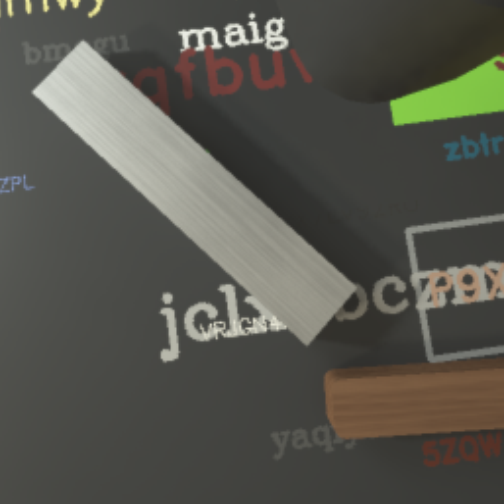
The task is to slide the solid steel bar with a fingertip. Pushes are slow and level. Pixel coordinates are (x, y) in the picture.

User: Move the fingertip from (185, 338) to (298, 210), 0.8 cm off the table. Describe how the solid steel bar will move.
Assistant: It slides, and turns counterclockwise by about 35° (seen from above).
